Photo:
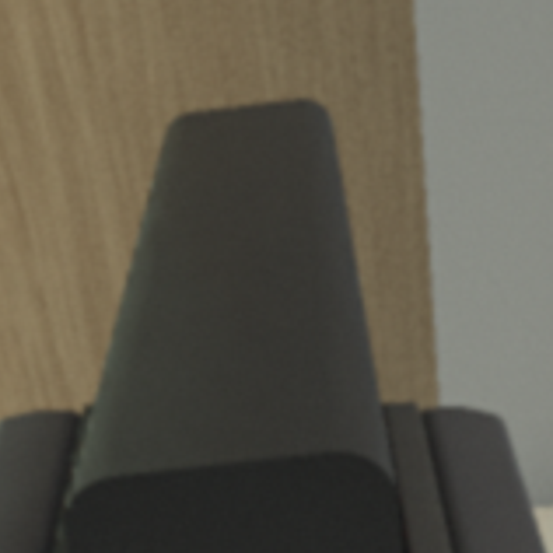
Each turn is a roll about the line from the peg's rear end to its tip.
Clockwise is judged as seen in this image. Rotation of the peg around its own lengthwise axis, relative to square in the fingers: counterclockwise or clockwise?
Counterclockwise
